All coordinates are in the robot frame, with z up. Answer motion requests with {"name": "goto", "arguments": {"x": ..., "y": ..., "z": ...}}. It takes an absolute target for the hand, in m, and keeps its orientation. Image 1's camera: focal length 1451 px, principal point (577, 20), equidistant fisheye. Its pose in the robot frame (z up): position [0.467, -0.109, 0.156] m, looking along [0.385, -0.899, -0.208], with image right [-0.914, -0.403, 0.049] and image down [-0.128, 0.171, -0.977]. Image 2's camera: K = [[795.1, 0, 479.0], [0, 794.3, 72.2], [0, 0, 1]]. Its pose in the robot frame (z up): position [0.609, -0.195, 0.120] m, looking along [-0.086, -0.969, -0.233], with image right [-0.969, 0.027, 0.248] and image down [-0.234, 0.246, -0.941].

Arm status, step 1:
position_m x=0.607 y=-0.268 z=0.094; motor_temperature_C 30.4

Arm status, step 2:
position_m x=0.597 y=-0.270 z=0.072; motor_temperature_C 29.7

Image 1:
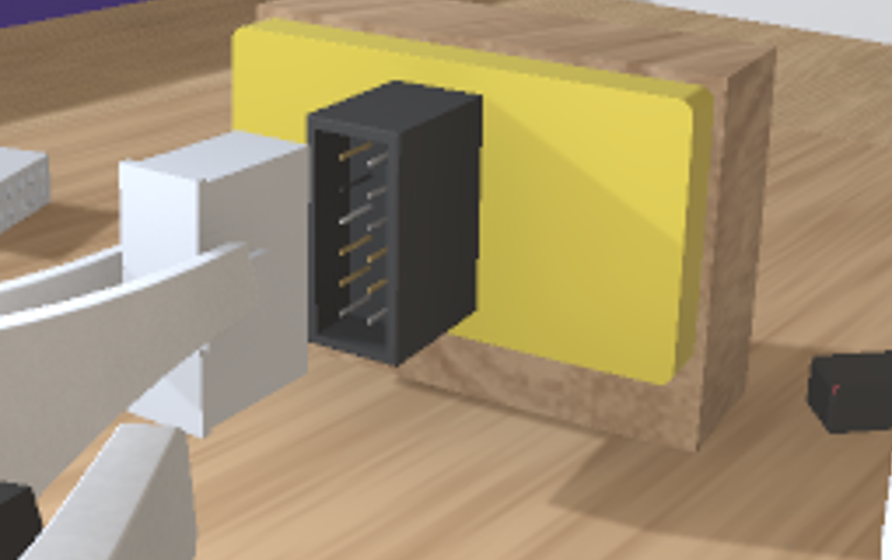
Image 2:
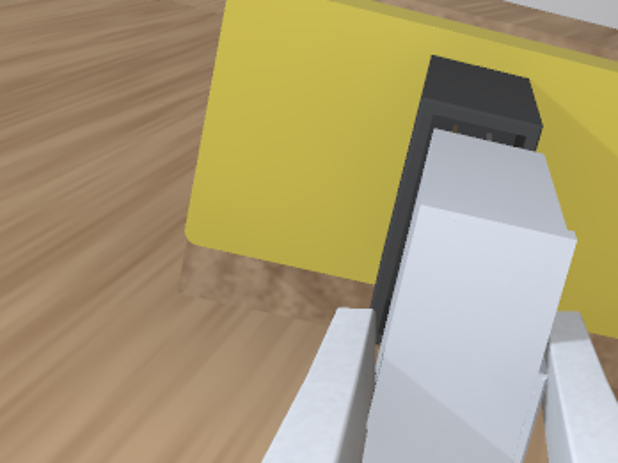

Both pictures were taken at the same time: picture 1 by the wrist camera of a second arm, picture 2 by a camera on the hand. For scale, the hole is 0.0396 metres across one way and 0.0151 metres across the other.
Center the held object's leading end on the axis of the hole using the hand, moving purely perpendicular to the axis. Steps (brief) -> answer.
Now at x=0.597 y=-0.270 z=0.072
Move by x=0.000 y=0.000 z=-0.005
x: 0.597 + 0.000 = 0.597
y: -0.270 + 0.000 = -0.270
z: 0.072 - 0.005 = 0.067
Final answer: {"name": "goto", "arguments": {"x": 0.597, "y": -0.270, "z": 0.067}}
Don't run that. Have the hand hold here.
{"name": "goto", "arguments": {"x": 0.597, "y": -0.270, "z": 0.072}}
